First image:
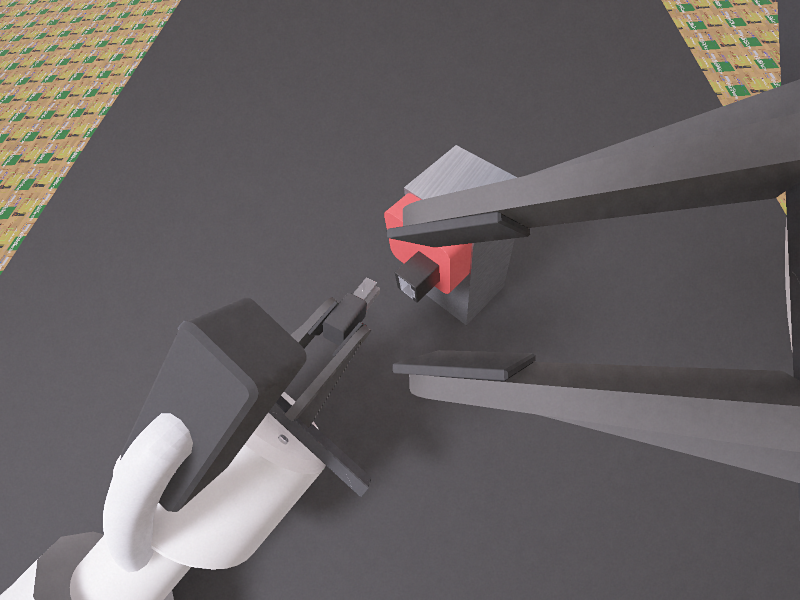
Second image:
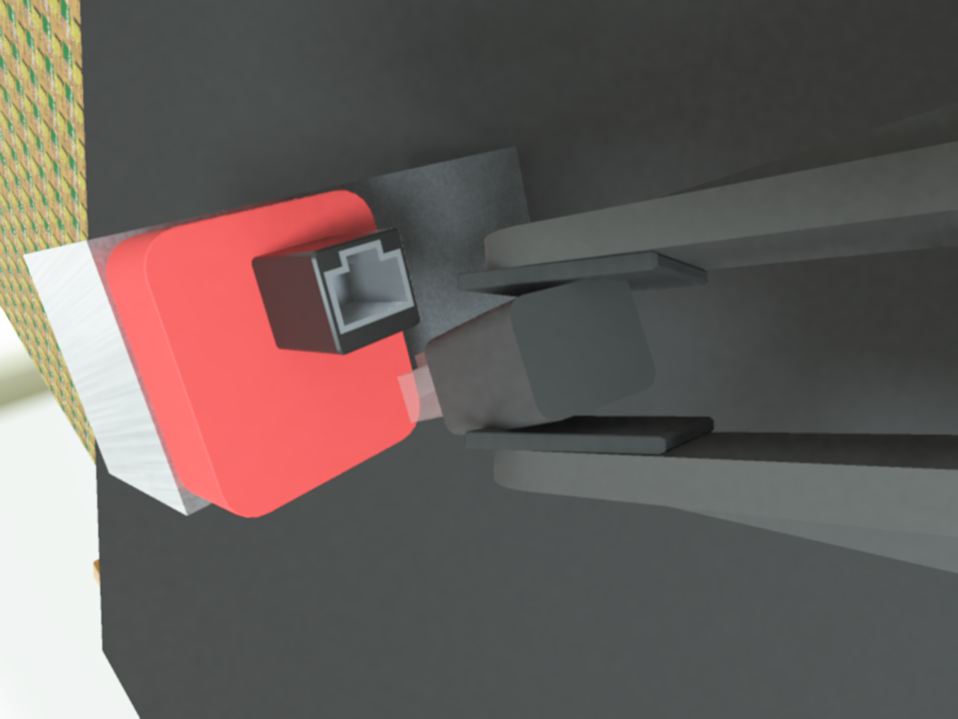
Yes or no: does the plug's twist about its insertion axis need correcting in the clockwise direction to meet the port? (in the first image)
No
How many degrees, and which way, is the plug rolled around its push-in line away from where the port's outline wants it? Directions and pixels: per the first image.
6.3° clockwise.
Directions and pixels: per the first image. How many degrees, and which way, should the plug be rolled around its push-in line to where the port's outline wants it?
6.3° counterclockwise.
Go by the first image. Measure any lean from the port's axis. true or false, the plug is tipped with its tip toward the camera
false
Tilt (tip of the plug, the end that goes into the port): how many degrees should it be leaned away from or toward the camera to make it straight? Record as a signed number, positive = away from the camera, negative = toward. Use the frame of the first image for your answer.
-21.1°
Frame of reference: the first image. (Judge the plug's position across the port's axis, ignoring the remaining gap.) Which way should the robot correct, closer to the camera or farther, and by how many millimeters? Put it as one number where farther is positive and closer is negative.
-5.9 mm
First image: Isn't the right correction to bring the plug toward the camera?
Yes
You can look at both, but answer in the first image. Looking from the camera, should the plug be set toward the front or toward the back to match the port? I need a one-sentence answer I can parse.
It should be set toward the front.
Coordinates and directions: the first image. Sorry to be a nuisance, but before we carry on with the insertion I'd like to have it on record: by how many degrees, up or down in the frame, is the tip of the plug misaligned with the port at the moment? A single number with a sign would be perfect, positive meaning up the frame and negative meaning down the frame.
+8.6°
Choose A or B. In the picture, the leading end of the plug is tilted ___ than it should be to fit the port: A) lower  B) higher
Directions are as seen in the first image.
B
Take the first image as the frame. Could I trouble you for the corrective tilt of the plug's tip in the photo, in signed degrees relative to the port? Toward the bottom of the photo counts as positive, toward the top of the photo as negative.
+8.6°
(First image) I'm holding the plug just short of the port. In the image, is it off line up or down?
up
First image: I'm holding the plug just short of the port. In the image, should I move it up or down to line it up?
down
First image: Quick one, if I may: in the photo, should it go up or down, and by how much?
Down, 13.2 mm
